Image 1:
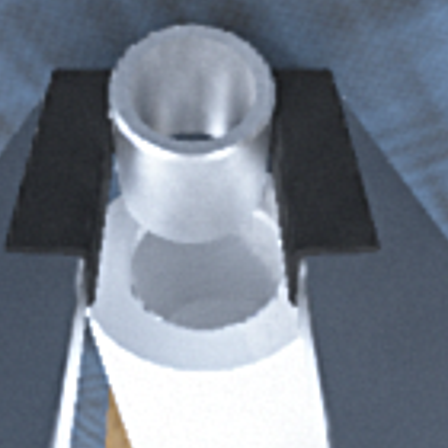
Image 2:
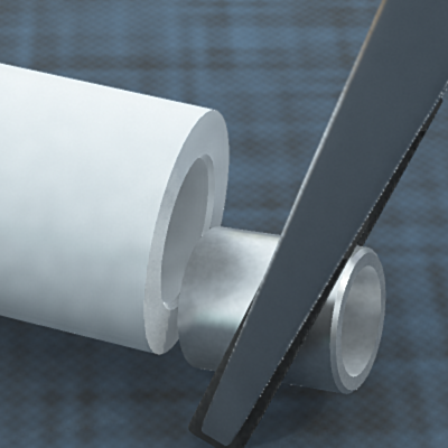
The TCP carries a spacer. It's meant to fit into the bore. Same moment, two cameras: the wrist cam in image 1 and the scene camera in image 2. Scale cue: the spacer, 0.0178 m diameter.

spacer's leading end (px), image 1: (192, 178)
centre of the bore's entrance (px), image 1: (207, 261)
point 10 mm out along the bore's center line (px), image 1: (200, 211)
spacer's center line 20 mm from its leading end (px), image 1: (192, 89)
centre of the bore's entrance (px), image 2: (188, 231)
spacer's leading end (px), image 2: (209, 297)
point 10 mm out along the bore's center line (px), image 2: (267, 250)
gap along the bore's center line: 2 mm
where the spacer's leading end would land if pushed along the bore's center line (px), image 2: (191, 292)
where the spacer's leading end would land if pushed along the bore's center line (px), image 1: (193, 190)
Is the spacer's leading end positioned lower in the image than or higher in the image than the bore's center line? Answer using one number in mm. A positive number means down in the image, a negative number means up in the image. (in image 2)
7
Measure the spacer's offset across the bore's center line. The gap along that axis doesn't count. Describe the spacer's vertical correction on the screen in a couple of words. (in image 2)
Move it up
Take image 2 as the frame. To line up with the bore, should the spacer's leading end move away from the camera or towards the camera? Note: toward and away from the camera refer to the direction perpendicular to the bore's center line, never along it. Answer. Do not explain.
towards
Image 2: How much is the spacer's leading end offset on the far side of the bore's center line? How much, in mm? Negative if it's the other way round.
8
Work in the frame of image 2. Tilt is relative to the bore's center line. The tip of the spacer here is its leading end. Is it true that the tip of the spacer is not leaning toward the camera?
Yes
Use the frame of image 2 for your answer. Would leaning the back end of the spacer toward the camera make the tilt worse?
Yes
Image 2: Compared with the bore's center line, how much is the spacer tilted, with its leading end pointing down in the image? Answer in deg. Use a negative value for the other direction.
4
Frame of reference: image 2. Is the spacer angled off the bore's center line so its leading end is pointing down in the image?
yes
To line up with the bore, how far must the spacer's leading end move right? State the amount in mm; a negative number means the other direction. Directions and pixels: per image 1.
0
